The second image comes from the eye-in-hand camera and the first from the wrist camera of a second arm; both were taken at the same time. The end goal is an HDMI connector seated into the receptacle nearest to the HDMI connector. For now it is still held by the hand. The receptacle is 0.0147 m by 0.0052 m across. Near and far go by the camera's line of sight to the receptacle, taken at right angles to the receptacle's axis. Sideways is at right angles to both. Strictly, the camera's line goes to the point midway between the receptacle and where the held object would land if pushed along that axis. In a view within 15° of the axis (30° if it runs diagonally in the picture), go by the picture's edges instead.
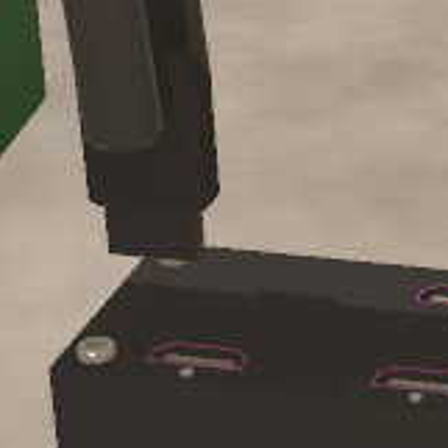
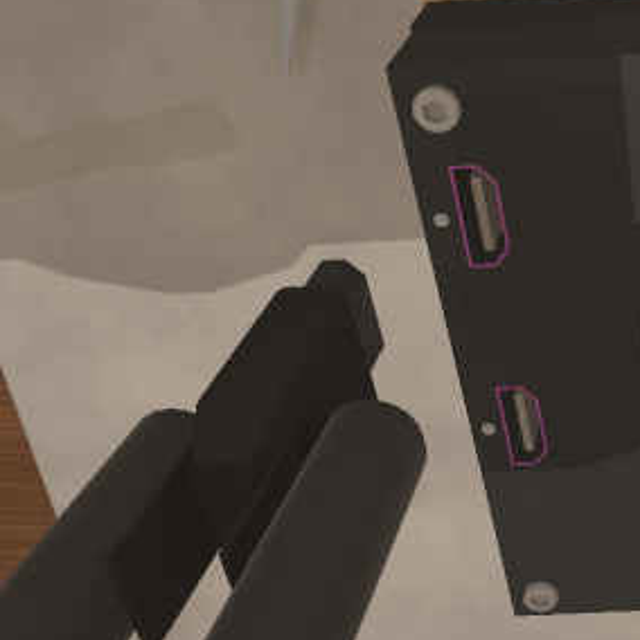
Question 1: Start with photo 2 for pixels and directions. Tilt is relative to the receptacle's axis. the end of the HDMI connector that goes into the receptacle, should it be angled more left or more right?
left

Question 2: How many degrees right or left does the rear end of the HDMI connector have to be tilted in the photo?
2° right.

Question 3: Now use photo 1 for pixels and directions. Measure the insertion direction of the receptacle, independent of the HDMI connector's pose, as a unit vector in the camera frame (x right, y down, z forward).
[-0.02, 0.93, 0.37]

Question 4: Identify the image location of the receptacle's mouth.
[199, 355]

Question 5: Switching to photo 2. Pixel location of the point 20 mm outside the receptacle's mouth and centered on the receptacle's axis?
[450, 295]

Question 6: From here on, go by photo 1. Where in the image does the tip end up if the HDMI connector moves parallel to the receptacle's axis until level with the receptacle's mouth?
[170, 388]

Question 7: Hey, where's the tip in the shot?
[159, 252]

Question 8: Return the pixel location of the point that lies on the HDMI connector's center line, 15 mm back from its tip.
[151, 161]

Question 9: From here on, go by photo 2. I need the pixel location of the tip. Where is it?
[356, 310]

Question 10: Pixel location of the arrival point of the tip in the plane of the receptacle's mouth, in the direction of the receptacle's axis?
[406, 215]

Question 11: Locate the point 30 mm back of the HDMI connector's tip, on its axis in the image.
[254, 486]

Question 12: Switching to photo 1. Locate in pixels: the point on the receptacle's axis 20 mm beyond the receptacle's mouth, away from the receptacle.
[191, 242]

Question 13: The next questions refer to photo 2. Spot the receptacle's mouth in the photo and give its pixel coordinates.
[481, 217]

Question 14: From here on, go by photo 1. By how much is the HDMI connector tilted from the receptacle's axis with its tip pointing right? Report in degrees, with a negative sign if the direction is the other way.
1
